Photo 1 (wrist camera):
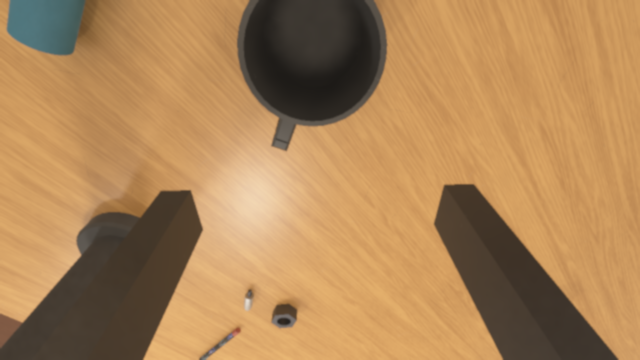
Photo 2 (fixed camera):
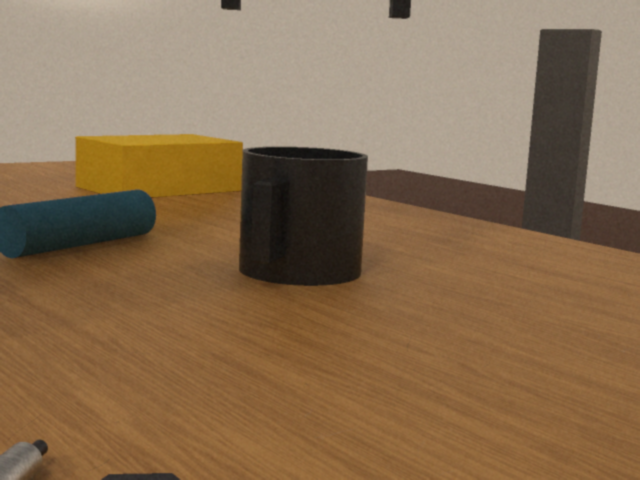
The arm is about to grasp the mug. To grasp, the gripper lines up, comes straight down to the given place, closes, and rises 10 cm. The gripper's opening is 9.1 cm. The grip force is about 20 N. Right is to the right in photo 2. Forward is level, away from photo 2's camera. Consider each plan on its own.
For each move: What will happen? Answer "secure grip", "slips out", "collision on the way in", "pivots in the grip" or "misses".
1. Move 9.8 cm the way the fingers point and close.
slips out
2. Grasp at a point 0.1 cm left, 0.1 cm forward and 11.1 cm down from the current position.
secure grip
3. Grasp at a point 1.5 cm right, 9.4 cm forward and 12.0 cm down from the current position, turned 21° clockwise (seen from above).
misses
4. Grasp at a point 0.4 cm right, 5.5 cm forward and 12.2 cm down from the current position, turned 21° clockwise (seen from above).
secure grip
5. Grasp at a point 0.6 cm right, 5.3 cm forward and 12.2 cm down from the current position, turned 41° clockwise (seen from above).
secure grip
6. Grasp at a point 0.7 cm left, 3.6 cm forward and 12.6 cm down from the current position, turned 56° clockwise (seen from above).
secure grip
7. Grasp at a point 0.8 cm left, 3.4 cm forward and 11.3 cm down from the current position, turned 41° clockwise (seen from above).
secure grip
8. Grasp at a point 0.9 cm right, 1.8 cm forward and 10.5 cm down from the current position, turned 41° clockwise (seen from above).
collision on the way in
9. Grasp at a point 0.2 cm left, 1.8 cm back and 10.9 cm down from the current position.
secure grip
